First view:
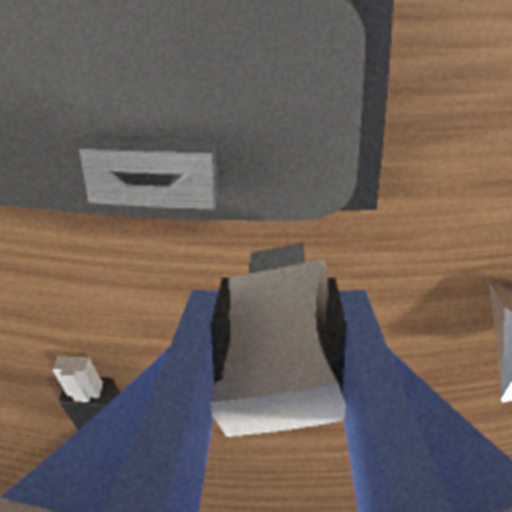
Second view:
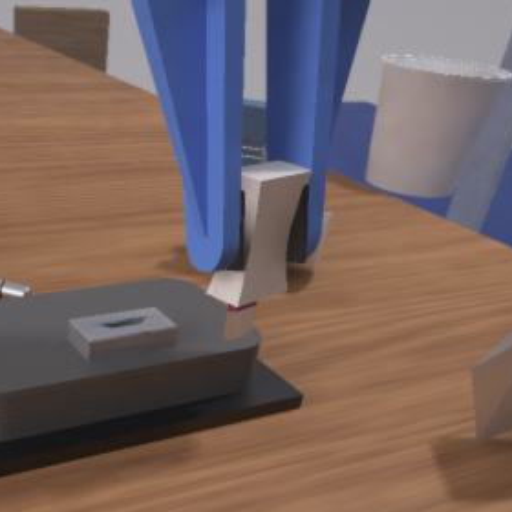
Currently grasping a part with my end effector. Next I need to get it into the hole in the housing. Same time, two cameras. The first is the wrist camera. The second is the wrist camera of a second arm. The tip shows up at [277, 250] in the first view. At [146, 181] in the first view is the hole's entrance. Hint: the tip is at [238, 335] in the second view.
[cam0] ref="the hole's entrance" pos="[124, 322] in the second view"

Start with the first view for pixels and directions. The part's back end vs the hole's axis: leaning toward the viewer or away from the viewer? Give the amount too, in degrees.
1 degree toward

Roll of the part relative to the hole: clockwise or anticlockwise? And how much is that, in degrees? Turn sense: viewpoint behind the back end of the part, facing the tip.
15 degrees anticlockwise

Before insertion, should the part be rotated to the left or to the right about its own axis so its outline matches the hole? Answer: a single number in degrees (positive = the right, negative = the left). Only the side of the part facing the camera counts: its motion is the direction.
15

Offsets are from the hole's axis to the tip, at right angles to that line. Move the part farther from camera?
No

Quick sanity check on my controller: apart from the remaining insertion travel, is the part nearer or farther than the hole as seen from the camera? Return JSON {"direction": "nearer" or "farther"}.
{"direction": "farther"}

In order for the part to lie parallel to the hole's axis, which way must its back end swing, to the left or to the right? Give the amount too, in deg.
0 degrees
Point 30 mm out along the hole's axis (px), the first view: [109, 282]
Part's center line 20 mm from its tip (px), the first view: [278, 316]
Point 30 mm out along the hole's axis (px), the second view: [134, 210]
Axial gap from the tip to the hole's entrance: 0.2 mm
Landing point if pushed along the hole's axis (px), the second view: [238, 336]
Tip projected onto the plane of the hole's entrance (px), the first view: [277, 249]
